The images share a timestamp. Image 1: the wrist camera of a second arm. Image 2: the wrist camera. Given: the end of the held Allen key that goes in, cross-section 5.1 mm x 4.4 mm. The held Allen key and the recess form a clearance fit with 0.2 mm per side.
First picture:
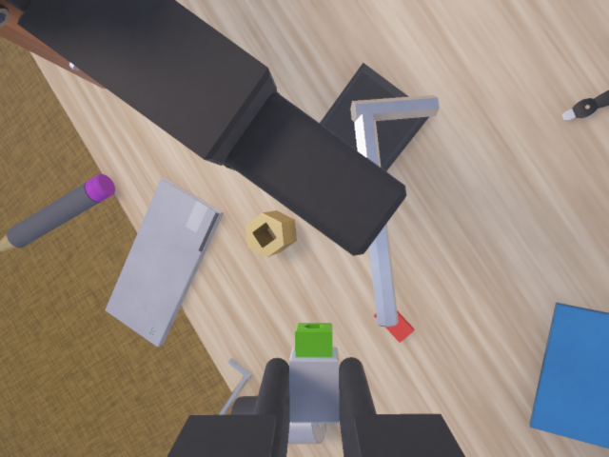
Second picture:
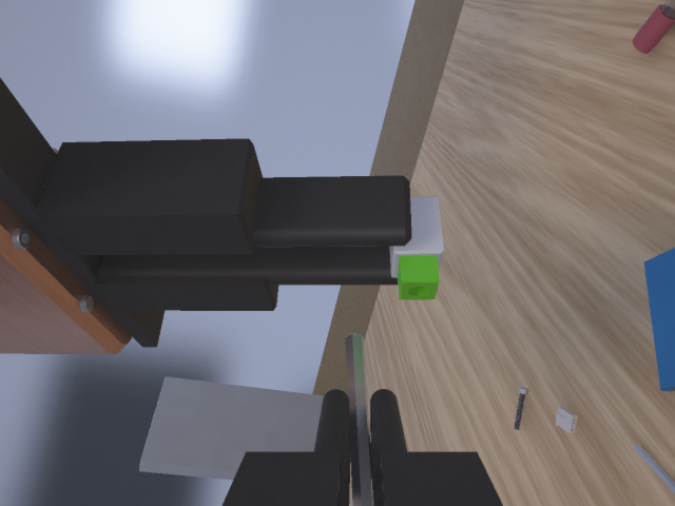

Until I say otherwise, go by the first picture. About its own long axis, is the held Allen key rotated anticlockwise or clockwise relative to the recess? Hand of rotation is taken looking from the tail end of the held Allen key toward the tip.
anticlockwise
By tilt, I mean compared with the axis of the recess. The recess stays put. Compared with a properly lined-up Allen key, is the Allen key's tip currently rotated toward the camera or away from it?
The tip is rotated 2° toward the camera.
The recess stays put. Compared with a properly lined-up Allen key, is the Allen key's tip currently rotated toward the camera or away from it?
The tip is rotated 2° toward the camera.
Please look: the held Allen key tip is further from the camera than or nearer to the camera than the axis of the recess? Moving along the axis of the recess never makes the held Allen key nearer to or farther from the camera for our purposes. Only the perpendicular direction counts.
nearer
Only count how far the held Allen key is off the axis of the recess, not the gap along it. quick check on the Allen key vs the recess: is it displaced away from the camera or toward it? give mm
toward the camera, 15.0 mm
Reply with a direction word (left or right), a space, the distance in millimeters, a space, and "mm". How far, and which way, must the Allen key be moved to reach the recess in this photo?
left 18.4 mm
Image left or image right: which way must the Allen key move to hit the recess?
Image left
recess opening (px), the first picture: (314, 326)
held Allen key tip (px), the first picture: (388, 324)
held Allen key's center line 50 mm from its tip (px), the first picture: (364, 112)
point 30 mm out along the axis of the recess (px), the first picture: (313, 213)
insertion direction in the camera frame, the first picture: [0.01, 1.00, 0.05]
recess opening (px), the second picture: (418, 291)
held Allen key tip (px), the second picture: (354, 337)
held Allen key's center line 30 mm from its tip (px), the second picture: (360, 451)
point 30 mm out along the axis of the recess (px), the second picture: (428, 416)
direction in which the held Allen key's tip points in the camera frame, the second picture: [-0.03, -0.79, 0.61]
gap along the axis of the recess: 4.2 mm
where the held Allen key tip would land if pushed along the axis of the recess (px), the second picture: (354, 322)
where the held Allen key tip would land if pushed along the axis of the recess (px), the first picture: (388, 342)
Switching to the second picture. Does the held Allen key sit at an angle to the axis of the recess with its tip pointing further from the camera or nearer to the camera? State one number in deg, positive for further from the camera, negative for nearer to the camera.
+6
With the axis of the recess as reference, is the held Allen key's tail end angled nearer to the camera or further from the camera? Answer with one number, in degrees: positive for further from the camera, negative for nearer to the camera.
-6
